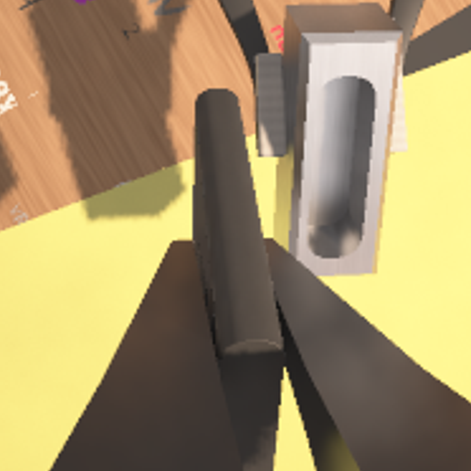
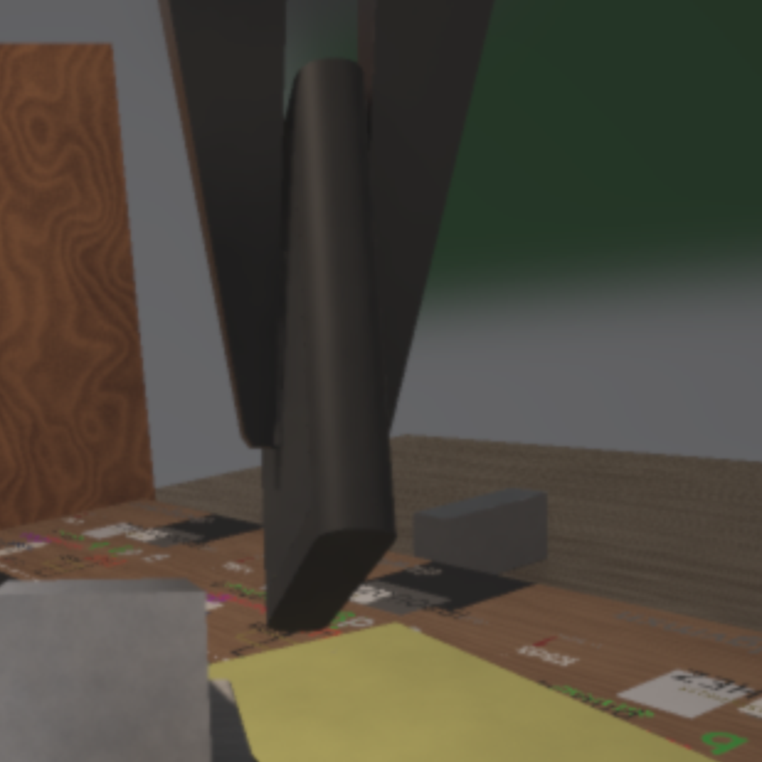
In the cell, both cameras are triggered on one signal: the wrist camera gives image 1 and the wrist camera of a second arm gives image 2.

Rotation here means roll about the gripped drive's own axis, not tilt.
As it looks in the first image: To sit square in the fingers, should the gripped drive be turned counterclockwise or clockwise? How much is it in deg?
0 degrees
